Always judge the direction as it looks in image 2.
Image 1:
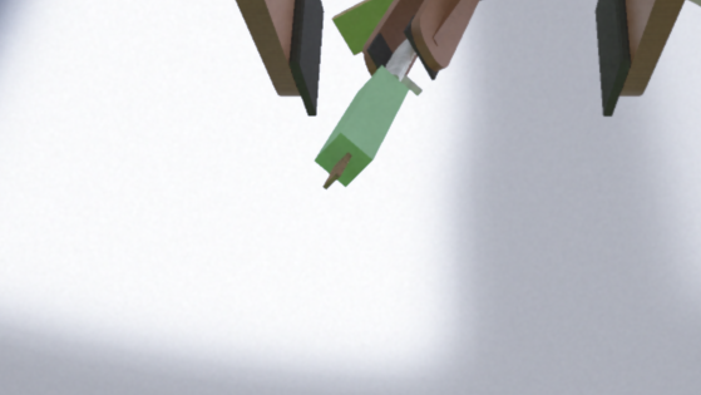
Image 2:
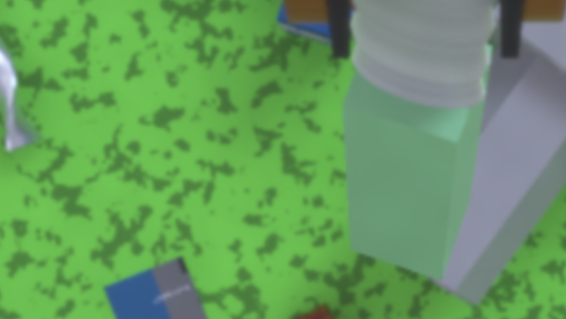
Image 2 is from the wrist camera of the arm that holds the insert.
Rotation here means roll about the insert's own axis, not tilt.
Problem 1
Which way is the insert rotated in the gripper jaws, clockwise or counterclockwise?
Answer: clockwise
